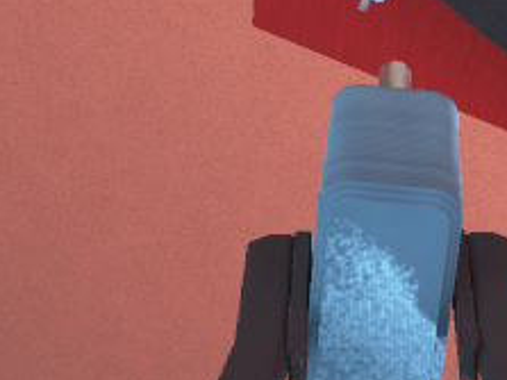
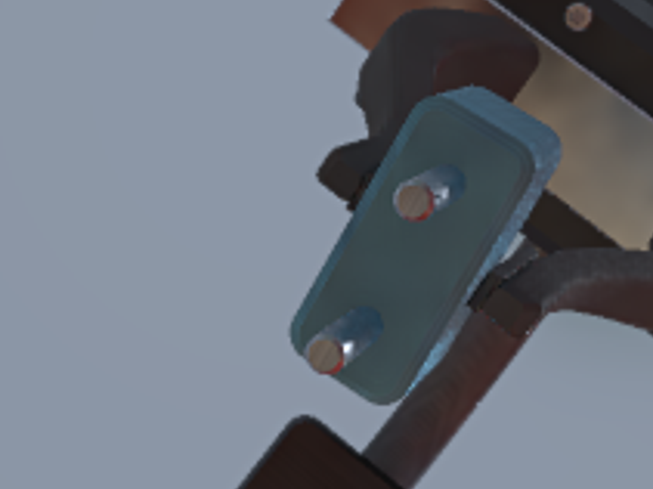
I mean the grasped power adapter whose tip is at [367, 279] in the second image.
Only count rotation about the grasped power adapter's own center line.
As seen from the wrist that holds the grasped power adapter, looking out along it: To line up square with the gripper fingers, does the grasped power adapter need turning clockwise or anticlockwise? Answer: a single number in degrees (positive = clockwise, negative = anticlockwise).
-6
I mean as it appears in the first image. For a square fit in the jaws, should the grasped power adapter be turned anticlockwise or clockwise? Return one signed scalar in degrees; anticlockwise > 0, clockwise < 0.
6
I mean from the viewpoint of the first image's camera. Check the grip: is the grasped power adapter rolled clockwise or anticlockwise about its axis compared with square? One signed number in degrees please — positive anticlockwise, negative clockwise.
-6
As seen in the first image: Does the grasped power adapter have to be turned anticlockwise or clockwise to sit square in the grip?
anticlockwise
